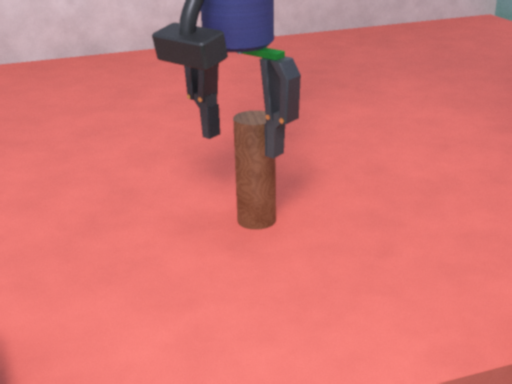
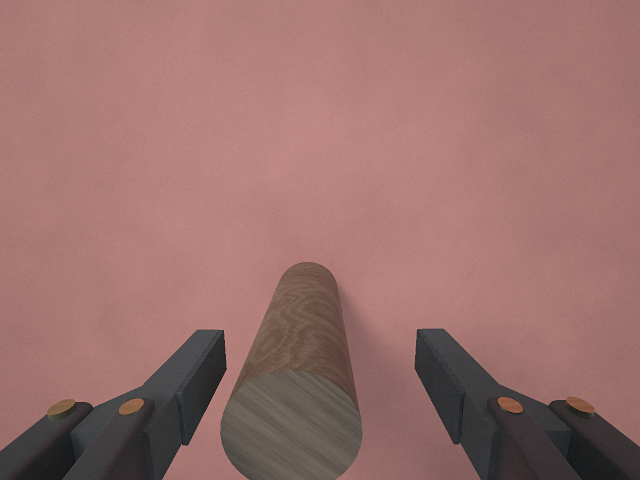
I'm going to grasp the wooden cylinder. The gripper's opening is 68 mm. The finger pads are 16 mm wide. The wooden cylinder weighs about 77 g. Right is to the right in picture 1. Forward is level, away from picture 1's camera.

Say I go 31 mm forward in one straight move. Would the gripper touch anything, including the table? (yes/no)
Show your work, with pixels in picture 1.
Path of the gripper's tip: (241, 144) to (242, 132)
Height above the table: 82 mm to 82 mm
After 10 mm, a finger hits the wooden cylinder at (270, 148).
Answer: yes
